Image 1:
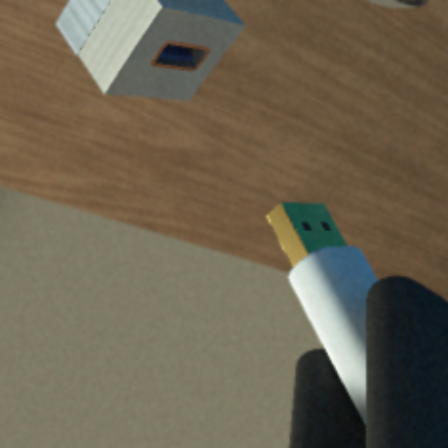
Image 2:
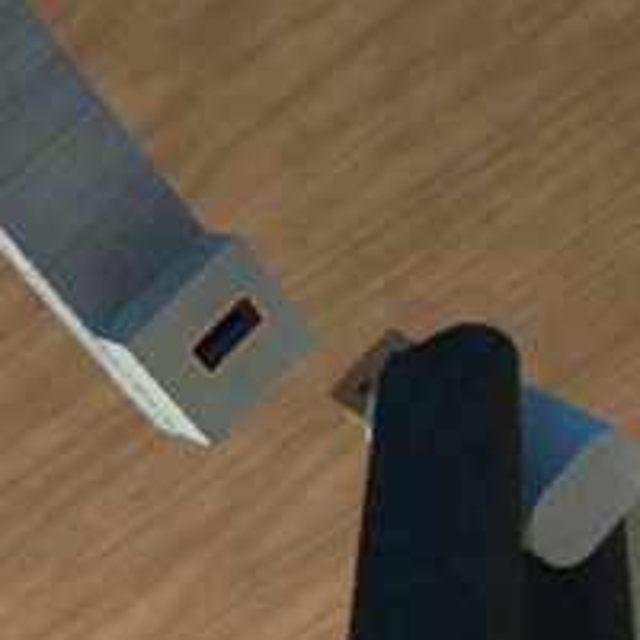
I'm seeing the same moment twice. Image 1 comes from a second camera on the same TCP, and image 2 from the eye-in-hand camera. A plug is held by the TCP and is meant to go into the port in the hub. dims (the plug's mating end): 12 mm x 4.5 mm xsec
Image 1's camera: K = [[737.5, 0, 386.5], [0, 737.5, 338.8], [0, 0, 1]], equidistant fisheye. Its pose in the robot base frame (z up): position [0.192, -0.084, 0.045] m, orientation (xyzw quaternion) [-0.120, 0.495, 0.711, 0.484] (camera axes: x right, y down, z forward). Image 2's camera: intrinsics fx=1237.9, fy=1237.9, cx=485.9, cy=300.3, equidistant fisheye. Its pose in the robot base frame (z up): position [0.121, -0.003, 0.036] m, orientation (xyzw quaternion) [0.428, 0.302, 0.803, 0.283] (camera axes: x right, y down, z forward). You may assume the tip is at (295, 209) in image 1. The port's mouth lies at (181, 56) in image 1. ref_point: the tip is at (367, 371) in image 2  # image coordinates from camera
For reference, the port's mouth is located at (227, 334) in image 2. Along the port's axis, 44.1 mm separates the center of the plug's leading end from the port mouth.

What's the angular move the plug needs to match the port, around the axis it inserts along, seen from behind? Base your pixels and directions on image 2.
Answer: 4 degrees clockwise
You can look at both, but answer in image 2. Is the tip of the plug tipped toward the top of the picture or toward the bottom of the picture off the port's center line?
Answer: up
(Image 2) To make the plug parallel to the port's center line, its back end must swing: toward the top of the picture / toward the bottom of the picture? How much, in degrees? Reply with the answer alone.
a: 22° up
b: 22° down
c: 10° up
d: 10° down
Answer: c
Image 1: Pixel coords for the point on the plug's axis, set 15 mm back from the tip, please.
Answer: (331, 275)
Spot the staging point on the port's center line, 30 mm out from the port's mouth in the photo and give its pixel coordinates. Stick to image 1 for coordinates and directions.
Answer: (257, 155)
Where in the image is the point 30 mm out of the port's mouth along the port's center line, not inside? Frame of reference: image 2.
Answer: (318, 354)
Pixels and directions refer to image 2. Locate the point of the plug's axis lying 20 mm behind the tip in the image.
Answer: (449, 419)
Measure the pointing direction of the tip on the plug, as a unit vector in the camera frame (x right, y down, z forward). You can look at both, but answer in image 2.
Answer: [-0.55, -0.23, 0.80]
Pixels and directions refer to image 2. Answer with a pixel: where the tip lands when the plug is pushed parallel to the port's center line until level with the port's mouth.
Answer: (223, 338)
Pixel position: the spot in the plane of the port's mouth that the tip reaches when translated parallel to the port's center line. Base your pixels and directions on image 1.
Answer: (178, 56)
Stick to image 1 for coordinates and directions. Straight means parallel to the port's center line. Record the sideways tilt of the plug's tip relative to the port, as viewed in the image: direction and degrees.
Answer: Right, 8°
